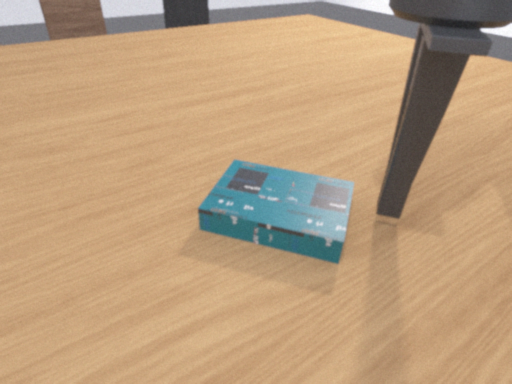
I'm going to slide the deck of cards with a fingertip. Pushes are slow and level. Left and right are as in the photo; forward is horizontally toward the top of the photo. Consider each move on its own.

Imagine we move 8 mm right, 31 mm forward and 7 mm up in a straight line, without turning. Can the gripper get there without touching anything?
Yes

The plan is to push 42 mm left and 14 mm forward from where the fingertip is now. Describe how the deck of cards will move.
It slides, and turns counterclockwise by about 10° (seen from above).

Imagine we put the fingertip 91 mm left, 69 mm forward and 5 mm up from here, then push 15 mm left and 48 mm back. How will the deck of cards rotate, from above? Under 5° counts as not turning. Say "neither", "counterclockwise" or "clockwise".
counterclockwise
